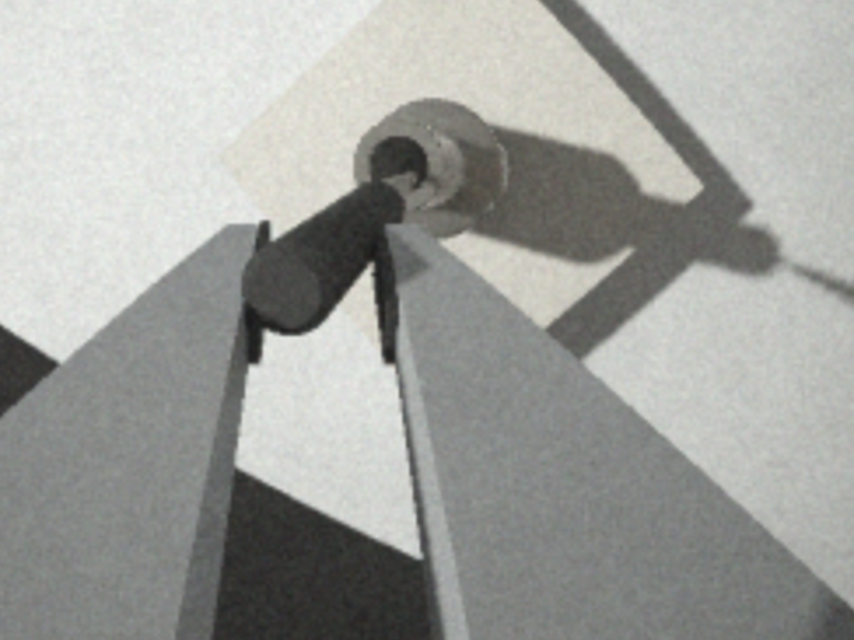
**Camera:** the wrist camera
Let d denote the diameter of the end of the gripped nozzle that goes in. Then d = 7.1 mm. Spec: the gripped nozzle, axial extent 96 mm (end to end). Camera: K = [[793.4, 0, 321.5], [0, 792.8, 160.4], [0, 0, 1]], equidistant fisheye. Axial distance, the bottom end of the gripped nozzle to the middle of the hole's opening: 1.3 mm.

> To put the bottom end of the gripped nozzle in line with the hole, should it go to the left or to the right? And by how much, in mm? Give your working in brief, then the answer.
Tip at x=414, y=174, hole at x=398, y=166
Gap along the axis ≈ 1.3 mm
Pushed straight in, it lands at x=415, y=174
Its miss has a component of 17.1 px to the right
Scale that way ≈ 4.92 px/mm
Offset = 17.1 / 4.92 = 3.5 mm
So: left, 3.5 mm
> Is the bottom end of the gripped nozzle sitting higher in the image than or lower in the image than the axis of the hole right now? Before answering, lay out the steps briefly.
Tip at x=414, y=174, hole at x=398, y=166
Gap along the axis ≈ 1.3 mm
Pushed straight in, it lands at x=415, y=174
Its miss has a component of 8.5 px toward the bottom of the picture
Scale that way ≈ 4.98 px/mm
Offset = 8.5 / 4.98 = 1.7 mm
So: lower
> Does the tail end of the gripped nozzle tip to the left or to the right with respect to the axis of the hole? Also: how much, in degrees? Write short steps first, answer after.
Tip at x=414, y=174
50 mm back along its center line: x=374, y=210
If it were straight, that would be at x=363, y=172
The difference has a component of 11.2 px to the right
At about 7.16 px/mm, that's 11.2 / 7.16 = 1.6 mm
Its tail end leans asin(1.6 / 50) = 2° that way, so its tip points to the left
So: right, 2°
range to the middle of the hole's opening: 16.0 cm
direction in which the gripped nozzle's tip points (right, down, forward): [0.22, -0.08, 0.97]
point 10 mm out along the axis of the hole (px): x=389, y=165
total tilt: 6°
